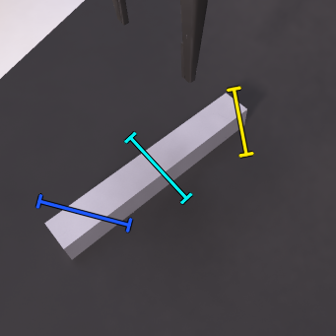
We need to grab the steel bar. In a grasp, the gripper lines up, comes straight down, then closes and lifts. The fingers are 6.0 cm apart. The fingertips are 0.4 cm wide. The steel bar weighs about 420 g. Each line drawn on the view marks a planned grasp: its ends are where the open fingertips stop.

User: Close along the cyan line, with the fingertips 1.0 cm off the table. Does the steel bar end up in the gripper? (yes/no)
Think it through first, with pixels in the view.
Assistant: Open fingertips: (130, 137) and (186, 198)
Way in: clear.
The fingers overlap it by 0.8 cm from their tips.
Width at the pads: 2.0 cm
Once gripped, the pads press on it head-on.
Weight: about 420 g
Center of mass: (156, 168), 0.1 cm horizontally from the middle of where it's gripped
The pads can hold that.
Answer: yes
